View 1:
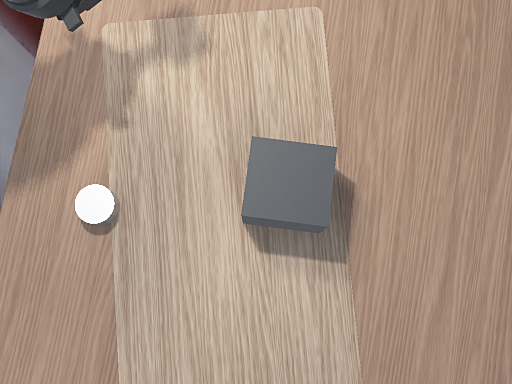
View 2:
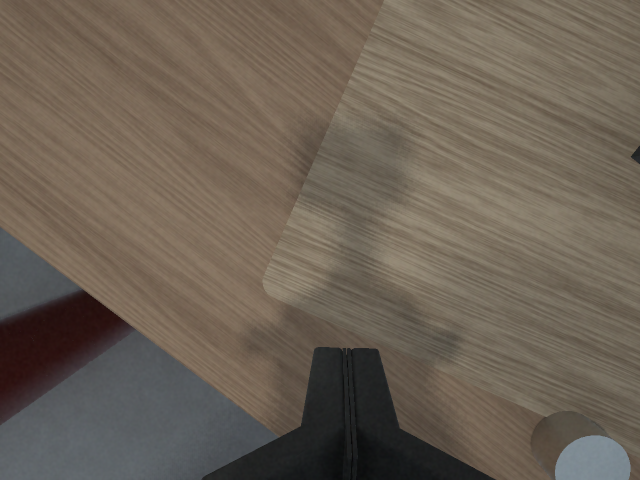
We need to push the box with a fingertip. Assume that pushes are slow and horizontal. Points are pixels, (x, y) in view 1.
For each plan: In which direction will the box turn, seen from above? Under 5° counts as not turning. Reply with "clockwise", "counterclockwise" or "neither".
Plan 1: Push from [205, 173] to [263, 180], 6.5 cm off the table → neither
